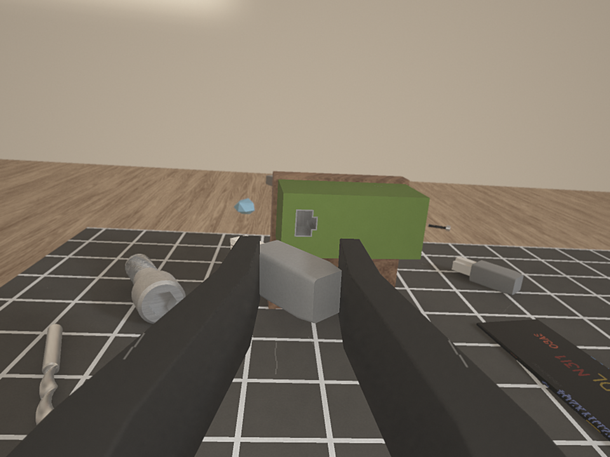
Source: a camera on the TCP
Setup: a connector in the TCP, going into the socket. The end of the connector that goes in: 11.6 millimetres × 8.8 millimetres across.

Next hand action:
Swing the connector's rear end 34° left and 9° towards the camera, pivoting on its tip. Twist it 2° clockwise, as seen from its rear end. Move the connector 28.8 mm right and 9.7 mm away from the camera. Then guide it straight in.

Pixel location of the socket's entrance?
(304, 223)

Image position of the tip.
(238, 251)

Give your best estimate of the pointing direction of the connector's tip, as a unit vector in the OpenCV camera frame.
[-0.67, -0.25, 0.70]

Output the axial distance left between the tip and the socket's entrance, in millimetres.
45.8 mm

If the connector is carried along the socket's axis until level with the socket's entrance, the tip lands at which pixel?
(239, 216)

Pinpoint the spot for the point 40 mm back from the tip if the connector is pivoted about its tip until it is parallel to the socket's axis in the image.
(236, 302)

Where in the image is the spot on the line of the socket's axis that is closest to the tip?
(320, 258)
